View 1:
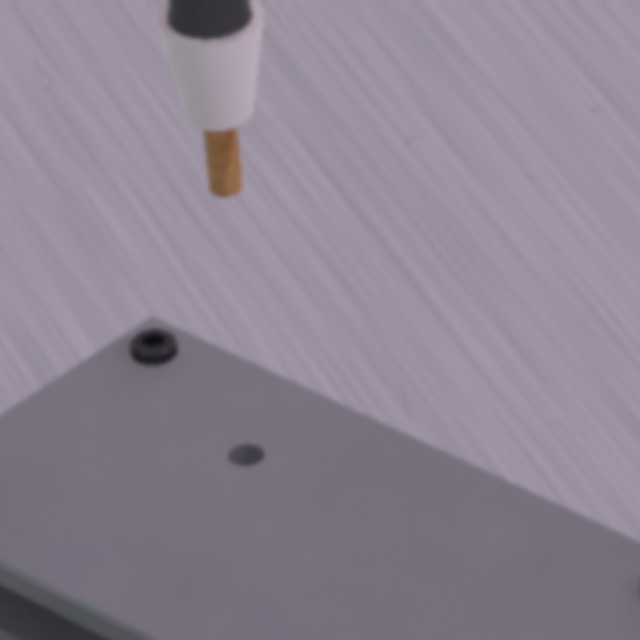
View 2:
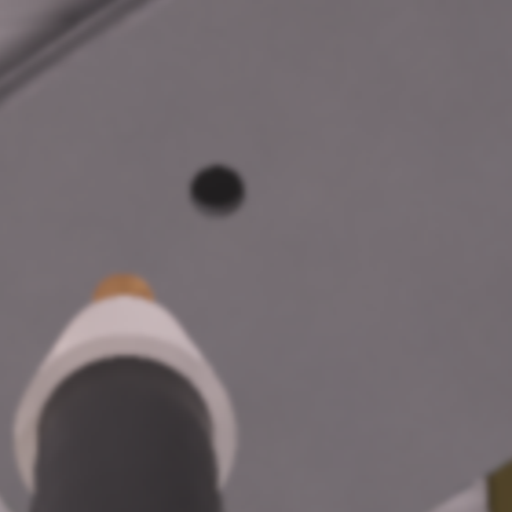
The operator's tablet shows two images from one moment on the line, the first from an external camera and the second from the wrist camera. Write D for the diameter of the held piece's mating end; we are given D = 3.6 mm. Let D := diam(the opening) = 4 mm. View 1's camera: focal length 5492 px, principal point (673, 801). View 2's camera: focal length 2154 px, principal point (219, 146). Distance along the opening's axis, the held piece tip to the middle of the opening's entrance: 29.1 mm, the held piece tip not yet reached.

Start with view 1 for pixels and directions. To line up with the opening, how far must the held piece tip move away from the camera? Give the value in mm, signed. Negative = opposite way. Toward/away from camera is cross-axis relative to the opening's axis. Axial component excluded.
-6.9
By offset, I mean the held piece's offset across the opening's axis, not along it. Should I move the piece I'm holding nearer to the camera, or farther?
I should move it nearer.
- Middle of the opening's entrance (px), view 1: (246, 455)
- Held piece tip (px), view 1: (225, 188)
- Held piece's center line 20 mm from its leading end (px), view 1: (210, 22)
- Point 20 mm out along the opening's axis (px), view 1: (233, 298)
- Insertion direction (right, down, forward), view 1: [0.02, 0.78, 0.63]
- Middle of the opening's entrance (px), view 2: (217, 191)
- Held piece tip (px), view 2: (123, 301)
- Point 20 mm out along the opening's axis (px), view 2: (231, 276)
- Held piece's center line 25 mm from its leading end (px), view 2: (126, 473)
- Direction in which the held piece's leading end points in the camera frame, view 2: [-0.05, -0.26, 0.97]
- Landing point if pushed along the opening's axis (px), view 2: (122, 173)
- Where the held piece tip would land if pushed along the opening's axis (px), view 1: (244, 418)
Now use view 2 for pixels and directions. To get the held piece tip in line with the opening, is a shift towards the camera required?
No
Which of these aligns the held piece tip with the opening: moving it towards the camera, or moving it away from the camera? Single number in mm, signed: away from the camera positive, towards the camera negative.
2.0
